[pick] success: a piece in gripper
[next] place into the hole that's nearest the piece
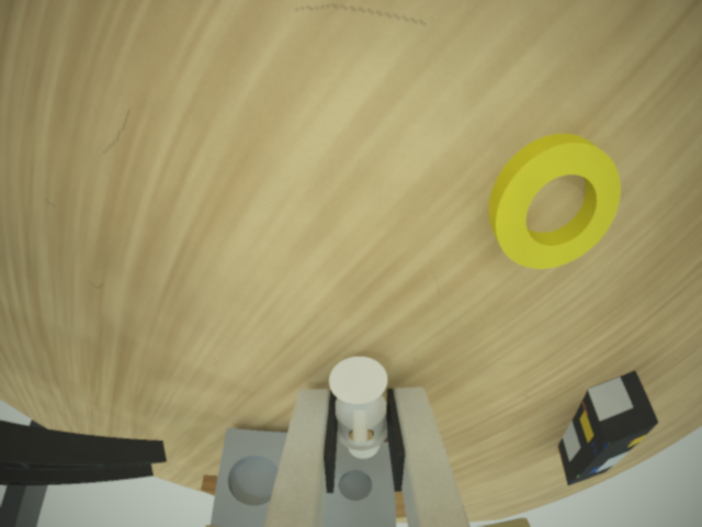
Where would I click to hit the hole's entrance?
(355, 485)
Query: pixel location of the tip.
(363, 444)
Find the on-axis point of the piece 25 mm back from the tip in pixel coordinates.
(361, 418)
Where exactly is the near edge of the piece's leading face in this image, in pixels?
(363, 458)
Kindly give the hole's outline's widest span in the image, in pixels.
34
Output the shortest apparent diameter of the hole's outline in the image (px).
30
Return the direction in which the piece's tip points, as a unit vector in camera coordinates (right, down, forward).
[0.06, 0.80, 0.60]
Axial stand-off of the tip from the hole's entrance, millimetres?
Can't tell exactly when looking along the axis: about 7 to 25 mm. A look from the side would help.
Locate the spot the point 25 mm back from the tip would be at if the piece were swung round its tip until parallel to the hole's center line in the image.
(364, 421)
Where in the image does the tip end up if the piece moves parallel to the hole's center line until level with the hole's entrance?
(362, 458)
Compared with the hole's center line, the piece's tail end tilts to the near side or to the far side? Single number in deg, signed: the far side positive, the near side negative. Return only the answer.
3
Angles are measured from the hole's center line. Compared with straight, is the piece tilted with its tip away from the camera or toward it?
It's tilted with its tip toward the camera.
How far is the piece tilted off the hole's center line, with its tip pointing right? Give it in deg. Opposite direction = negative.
3
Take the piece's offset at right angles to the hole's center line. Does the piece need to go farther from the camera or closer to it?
Closer to the camera, by 13 mm.
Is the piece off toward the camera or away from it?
away
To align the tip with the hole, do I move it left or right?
Left
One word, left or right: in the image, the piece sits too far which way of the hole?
right
